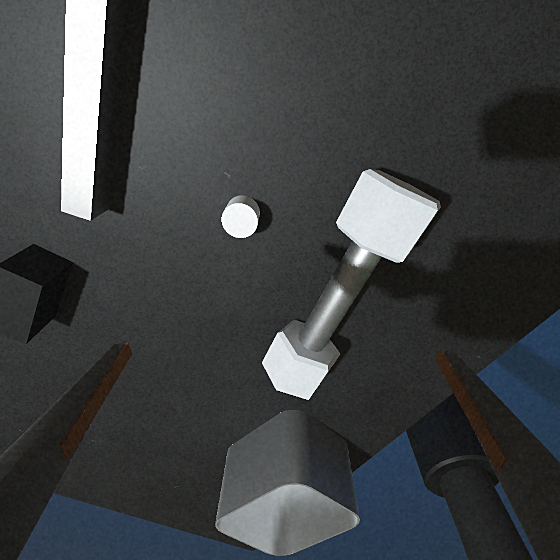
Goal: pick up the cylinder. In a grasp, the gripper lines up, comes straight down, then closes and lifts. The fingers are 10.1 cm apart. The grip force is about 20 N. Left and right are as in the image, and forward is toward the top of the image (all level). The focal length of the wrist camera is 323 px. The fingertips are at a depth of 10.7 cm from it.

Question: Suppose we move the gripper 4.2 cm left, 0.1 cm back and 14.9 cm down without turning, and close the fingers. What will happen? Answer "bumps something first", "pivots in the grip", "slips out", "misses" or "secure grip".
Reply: secure grip
